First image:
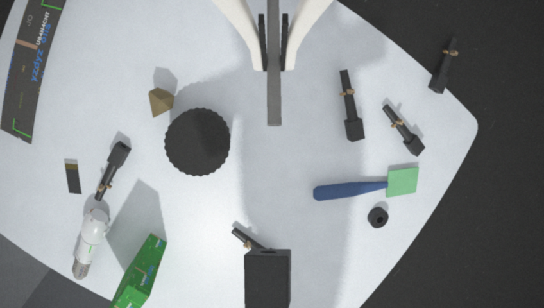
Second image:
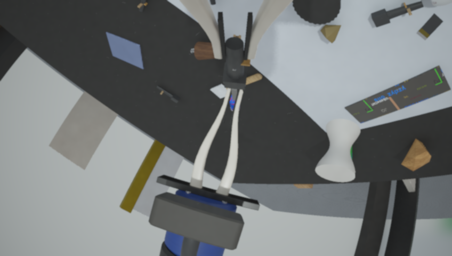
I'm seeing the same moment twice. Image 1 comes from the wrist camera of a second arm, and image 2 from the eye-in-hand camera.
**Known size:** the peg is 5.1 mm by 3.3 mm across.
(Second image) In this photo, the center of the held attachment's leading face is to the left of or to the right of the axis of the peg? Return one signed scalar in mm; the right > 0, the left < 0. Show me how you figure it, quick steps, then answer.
Leading end at (235, 80), peg at (234, 88)
Gap along the axis ≈ 43.3 mm
Pushed straight on, it lands at (235, 91)
Its miss has a component of 1.6 px to the right
Scale that way ≈ 1.16 px/mm
Offset = 1.6 / 1.16 = 1.4 mm
Answer: 1.4

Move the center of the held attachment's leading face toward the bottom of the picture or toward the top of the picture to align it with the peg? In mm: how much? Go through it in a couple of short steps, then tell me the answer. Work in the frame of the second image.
Leading end at (235, 80), peg at (234, 88)
Gap along the axis ≈ 43.3 mm
Pushed straight on, it lands at (235, 91)
Its miss has a component of 3.7 px toward the bottom of the picture
Scale that way ≈ 1.14 px/mm
Offset = 3.7 / 1.14 = 3.2 mm
Answer: 3.2 mm up

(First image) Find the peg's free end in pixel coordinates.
(274, 125)

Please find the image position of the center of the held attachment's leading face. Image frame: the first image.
(268, 251)

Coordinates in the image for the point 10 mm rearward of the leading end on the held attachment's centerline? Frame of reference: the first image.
(268, 280)

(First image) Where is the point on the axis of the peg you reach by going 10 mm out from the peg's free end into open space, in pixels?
(274, 153)

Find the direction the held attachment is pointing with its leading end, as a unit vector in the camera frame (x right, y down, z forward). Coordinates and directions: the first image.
[0.00, -0.99, 0.16]

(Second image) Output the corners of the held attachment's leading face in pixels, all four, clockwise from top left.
(226, 70), (246, 72), (244, 90), (224, 87)

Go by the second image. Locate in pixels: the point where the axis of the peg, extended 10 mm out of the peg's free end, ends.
(234, 85)

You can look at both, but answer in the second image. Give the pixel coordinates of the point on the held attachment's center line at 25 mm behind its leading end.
(235, 70)

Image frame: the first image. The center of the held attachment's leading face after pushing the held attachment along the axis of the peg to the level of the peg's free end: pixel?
(268, 123)

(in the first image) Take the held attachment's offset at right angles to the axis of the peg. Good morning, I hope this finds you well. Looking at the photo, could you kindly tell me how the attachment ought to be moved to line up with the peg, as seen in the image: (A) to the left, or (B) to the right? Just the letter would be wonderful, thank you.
B

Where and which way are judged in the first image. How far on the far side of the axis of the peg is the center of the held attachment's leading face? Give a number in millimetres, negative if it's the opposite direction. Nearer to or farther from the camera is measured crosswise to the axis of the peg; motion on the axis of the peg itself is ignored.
-2.8

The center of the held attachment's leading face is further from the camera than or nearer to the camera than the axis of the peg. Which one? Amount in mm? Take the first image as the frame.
2.8 mm nearer
